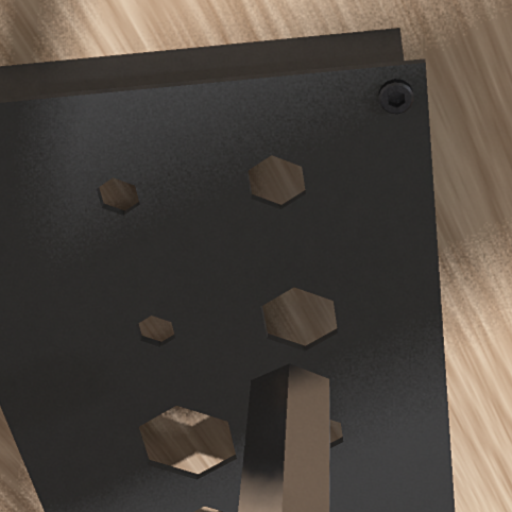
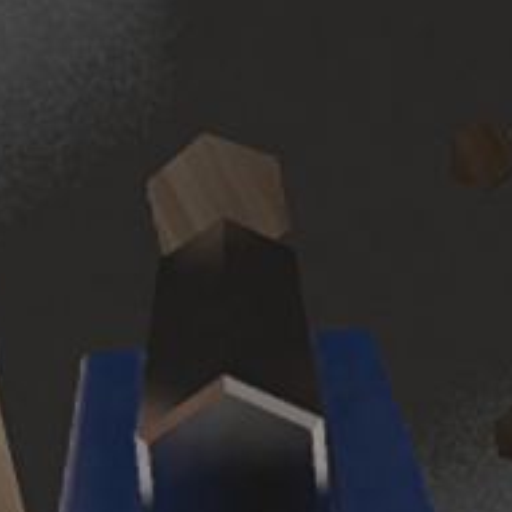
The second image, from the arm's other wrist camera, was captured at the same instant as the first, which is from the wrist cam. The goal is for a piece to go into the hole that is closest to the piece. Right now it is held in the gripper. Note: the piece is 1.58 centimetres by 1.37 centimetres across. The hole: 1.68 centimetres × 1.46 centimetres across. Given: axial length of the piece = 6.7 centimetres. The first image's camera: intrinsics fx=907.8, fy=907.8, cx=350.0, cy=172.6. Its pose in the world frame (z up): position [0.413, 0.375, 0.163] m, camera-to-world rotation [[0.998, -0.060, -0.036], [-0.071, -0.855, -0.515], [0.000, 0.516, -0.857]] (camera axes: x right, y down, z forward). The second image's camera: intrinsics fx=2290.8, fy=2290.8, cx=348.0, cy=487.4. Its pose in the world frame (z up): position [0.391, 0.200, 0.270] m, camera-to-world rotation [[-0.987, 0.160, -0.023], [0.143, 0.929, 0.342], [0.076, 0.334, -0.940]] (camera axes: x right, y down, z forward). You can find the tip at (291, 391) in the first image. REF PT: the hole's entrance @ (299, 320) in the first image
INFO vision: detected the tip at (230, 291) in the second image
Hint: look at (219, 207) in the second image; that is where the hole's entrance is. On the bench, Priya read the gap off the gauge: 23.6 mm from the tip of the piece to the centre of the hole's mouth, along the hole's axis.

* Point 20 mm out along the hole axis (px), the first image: (294, 391)
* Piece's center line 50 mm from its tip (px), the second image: (233, 422)
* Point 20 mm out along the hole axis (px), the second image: (223, 250)
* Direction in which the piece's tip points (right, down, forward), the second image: [-0.05, -0.29, 0.96]
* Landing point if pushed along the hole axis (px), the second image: (224, 237)
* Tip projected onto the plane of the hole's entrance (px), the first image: (297, 306)
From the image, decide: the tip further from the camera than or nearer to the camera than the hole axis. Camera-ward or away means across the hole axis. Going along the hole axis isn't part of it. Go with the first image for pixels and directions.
Nearer
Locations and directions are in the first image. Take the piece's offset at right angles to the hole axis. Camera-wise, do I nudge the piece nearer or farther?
farther
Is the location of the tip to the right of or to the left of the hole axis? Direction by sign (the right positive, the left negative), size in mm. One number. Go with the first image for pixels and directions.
-1
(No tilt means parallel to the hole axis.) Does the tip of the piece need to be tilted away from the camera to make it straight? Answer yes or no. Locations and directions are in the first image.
yes
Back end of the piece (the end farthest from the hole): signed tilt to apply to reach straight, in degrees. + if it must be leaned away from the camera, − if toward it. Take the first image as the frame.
-2.6°
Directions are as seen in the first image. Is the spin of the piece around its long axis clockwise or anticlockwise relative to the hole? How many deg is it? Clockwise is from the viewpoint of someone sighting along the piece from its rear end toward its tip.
Clockwise, 5.9°
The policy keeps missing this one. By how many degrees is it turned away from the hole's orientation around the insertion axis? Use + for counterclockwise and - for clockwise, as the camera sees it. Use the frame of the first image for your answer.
-5.9°
